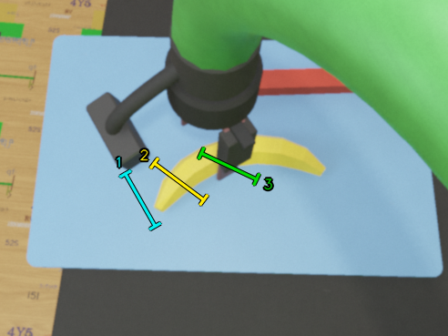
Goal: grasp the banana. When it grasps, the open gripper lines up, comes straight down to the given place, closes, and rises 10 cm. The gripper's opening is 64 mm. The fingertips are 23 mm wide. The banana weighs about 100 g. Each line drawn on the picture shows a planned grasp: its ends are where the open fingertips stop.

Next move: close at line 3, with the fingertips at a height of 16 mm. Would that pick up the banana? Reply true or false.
false
